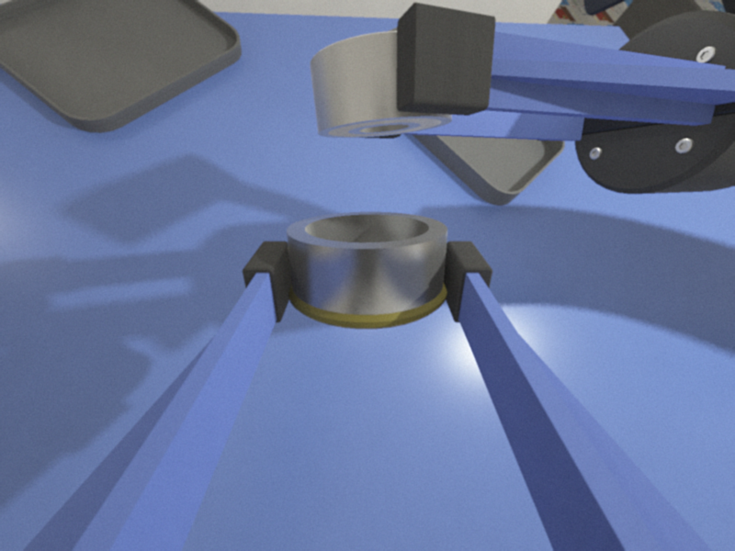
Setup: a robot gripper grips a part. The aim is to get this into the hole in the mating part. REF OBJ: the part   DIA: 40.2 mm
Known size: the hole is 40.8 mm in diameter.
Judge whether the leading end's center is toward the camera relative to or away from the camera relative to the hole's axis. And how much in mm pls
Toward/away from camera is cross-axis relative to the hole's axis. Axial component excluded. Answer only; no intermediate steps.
2 mm away
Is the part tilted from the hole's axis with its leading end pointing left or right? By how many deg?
4.4 degrees right
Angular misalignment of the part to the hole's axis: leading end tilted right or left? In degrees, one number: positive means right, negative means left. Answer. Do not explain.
4.4
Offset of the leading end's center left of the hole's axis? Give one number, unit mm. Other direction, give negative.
-5
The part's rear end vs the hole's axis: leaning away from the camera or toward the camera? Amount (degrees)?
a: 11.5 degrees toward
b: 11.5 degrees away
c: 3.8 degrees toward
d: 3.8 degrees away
d
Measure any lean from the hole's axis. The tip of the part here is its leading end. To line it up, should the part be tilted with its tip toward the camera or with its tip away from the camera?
Tilt it 3.8° with its tip away from the camera.
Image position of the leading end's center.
(384, 128)
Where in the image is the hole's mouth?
(367, 226)
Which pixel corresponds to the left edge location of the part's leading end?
(319, 135)
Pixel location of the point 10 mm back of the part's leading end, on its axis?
(381, 92)
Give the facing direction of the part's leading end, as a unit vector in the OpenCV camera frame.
[0.08, 0.95, 0.30]
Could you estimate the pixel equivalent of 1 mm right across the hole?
3.0
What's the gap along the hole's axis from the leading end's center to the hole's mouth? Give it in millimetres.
30 mm
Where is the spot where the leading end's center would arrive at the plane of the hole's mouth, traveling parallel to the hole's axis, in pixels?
(383, 224)
